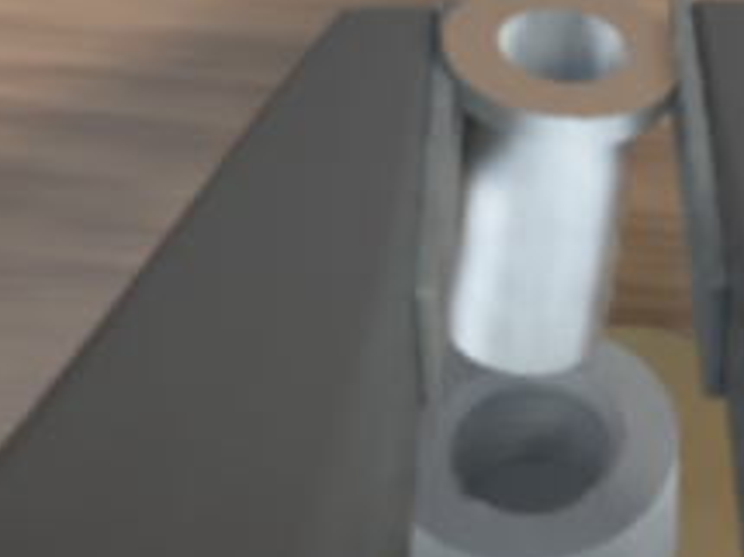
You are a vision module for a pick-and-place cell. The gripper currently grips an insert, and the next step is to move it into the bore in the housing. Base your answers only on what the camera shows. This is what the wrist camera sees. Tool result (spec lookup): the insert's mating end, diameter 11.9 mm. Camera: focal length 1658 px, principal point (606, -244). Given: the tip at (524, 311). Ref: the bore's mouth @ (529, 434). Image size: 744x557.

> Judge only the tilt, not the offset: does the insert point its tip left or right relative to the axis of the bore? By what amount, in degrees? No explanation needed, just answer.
Left, 8°
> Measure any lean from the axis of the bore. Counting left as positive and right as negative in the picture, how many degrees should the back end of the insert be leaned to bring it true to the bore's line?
8°
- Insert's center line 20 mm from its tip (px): (557, 84)
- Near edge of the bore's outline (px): (532, 501)
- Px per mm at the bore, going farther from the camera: 10.6
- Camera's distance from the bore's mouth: 13.5 cm
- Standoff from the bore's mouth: 12 mm
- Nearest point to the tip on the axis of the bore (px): (524, 311)
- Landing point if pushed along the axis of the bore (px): (528, 434)
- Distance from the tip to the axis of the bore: 0 mm
